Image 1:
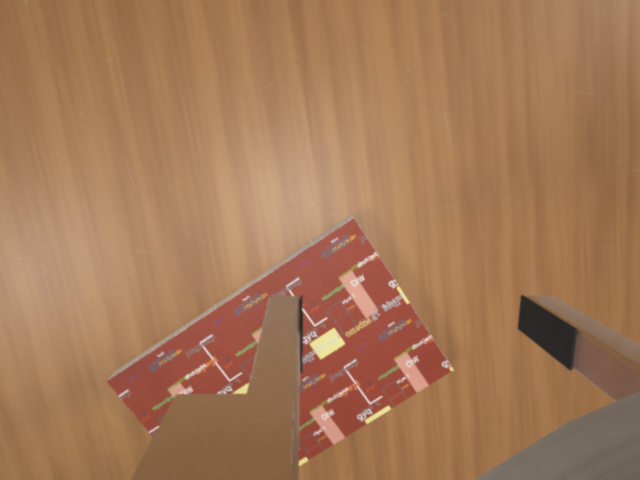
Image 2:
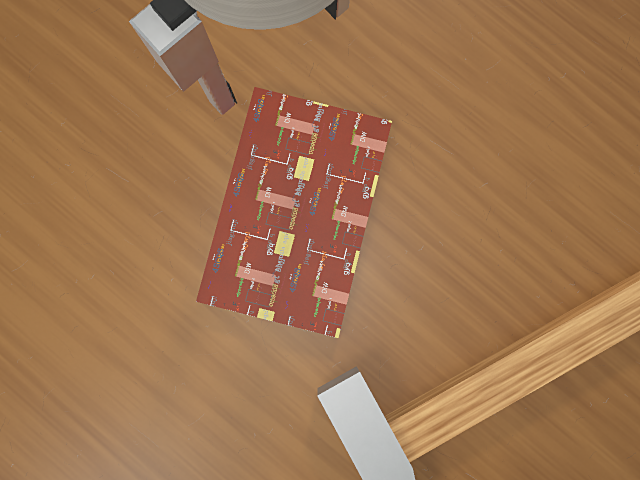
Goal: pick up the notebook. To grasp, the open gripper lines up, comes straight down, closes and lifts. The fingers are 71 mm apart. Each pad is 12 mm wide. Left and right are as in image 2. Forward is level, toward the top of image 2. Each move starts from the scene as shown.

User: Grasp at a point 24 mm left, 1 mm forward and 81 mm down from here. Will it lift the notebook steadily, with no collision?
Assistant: No.

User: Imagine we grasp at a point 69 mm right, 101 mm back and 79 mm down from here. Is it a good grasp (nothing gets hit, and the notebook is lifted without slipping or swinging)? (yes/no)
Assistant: no

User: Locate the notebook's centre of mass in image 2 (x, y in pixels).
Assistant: (295, 211)

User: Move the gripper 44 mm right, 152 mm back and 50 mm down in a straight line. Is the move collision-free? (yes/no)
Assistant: yes

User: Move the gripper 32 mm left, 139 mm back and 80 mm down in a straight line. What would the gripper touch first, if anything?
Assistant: The notebook

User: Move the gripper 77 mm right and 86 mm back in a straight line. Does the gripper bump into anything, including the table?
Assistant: No.
